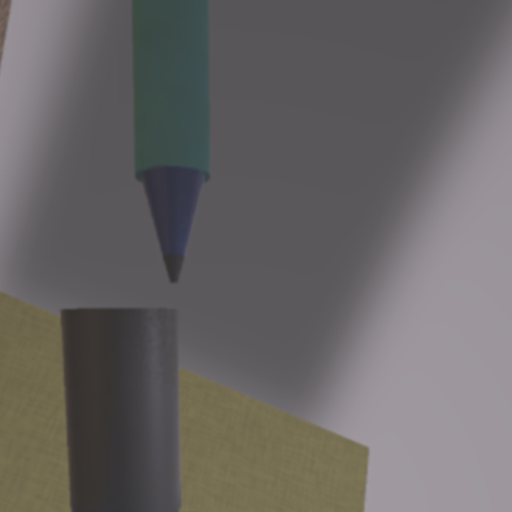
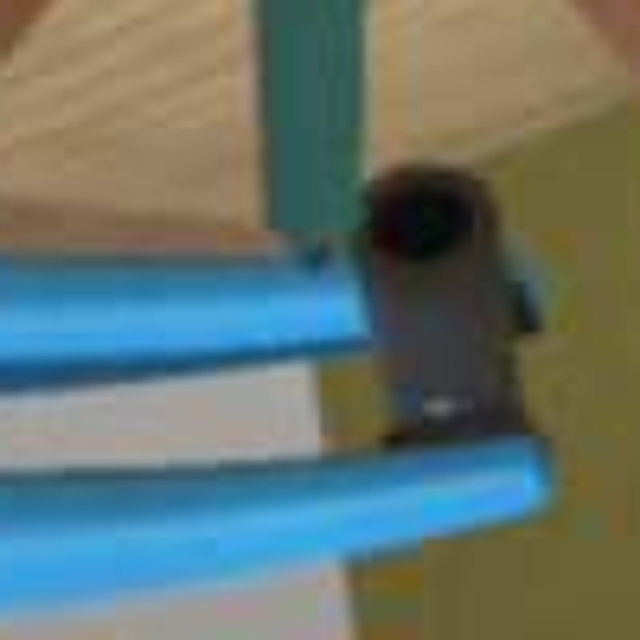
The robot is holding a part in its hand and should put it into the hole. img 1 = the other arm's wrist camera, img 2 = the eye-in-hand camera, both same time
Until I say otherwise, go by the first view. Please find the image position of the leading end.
[173, 282]
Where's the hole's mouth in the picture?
[119, 309]
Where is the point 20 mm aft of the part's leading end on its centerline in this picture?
[171, 77]
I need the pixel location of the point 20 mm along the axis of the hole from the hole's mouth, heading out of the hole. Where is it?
[112, 117]
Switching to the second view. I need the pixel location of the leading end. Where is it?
[312, 276]
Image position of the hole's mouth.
[421, 222]
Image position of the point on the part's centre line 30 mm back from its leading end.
[310, 60]
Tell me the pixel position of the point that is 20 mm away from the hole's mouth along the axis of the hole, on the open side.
[396, 86]
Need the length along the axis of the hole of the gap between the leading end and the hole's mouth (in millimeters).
2.4 mm
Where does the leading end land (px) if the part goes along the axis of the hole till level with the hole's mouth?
[316, 290]
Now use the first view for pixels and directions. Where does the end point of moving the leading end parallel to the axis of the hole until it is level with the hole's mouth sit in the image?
[174, 306]
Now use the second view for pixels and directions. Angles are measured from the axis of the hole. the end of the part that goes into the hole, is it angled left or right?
left
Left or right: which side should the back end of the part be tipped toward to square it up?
Left
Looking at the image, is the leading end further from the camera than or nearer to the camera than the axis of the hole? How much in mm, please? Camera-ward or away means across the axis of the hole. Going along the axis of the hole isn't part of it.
nearer, 4.9 mm
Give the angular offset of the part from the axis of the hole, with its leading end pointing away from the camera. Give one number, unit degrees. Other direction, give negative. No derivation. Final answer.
1
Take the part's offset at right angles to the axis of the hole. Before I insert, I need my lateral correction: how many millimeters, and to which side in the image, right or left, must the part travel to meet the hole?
9.8 mm, right
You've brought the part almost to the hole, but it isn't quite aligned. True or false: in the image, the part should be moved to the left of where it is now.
False
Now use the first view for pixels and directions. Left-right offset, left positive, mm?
-6.0 mm
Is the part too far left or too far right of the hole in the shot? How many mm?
Right, 6.0 mm
